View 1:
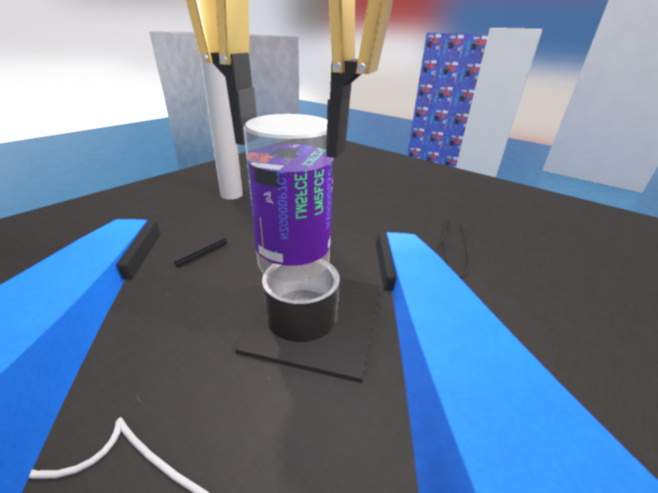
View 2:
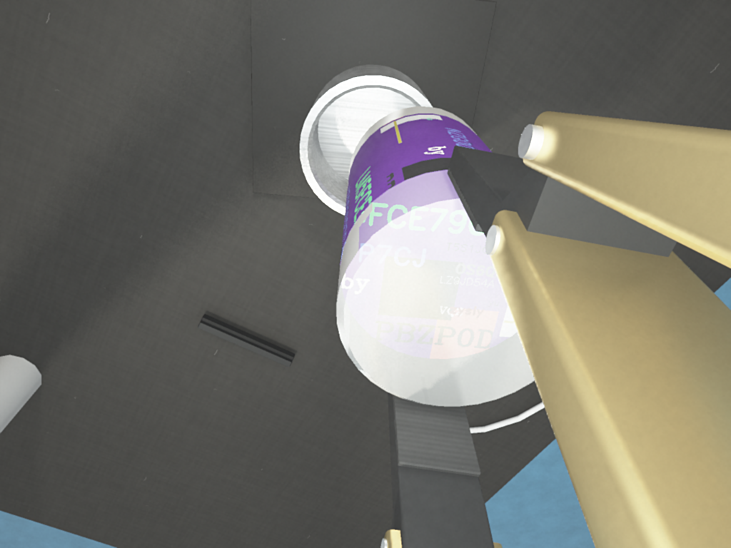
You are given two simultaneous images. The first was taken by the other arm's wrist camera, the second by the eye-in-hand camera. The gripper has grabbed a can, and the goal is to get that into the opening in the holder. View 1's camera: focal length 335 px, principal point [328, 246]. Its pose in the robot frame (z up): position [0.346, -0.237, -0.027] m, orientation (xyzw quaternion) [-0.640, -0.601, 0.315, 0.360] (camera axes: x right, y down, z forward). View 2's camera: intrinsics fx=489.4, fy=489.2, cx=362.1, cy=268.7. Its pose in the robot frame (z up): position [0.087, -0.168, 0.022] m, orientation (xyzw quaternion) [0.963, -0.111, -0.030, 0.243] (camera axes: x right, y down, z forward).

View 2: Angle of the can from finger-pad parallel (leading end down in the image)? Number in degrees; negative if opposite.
0
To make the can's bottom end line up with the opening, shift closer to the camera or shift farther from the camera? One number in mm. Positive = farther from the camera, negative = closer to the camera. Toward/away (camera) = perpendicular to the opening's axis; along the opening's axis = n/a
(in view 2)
-5.8
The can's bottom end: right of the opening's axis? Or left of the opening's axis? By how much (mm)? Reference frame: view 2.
20.1 mm right
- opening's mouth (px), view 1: [301, 277]
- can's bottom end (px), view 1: [293, 260]
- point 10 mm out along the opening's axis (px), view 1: [301, 269]
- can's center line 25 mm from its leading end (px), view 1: [293, 237]
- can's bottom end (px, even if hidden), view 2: [417, 176]
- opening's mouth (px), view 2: [372, 153]
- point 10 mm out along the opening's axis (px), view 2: [372, 158]
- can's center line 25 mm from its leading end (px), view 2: [422, 193]
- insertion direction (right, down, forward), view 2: [0.00, -0.47, 0.88]
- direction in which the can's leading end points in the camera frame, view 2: [0.00, -0.48, 0.88]
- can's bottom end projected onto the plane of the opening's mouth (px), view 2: [410, 156]
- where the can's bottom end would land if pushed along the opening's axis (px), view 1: [294, 290]
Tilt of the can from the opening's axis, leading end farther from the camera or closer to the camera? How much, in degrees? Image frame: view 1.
0°
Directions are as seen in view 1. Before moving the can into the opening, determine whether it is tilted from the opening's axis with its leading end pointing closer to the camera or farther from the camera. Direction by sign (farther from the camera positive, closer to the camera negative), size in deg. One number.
0
